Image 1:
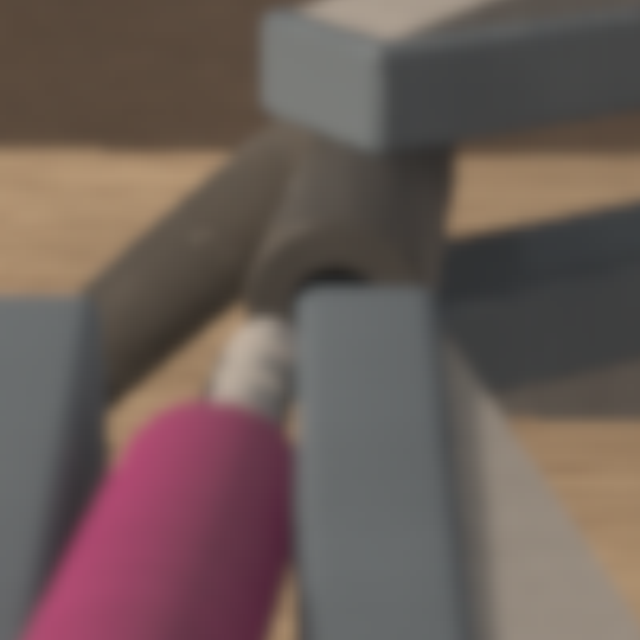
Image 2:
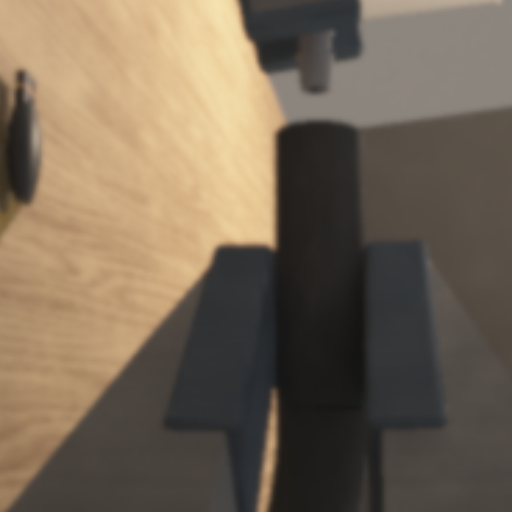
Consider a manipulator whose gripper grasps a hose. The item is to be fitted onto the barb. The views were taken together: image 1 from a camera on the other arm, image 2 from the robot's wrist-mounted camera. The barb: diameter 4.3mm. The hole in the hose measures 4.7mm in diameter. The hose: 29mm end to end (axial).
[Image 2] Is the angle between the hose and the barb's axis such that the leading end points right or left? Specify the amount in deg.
0.0°
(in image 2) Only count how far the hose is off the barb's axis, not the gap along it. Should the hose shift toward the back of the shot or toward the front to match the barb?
Toward the back
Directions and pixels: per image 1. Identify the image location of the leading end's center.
(336, 309)
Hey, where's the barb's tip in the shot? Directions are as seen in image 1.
(268, 351)
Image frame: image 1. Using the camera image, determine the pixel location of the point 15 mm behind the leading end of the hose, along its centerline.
(362, 227)
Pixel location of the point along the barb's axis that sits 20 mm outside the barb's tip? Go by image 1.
(313, 237)
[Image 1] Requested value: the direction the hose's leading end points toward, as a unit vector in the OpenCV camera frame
[-0.11, 0.08, -0.99]
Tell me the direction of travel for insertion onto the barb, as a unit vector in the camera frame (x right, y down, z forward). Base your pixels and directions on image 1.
[-0.11, 0.08, -0.99]
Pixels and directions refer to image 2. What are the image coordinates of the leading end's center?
(318, 131)
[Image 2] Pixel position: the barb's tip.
(315, 89)
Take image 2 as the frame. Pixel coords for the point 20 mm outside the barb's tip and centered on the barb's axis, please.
(317, 266)
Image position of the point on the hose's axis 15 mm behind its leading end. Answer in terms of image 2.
(320, 269)
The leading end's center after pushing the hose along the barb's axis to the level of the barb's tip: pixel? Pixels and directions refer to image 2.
(317, 81)
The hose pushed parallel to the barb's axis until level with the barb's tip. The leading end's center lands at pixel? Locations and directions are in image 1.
(324, 345)
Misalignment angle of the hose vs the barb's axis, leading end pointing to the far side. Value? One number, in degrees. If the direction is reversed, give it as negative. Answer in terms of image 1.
0.0
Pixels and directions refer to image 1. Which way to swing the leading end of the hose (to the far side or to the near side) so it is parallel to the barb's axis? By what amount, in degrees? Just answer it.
0.0°
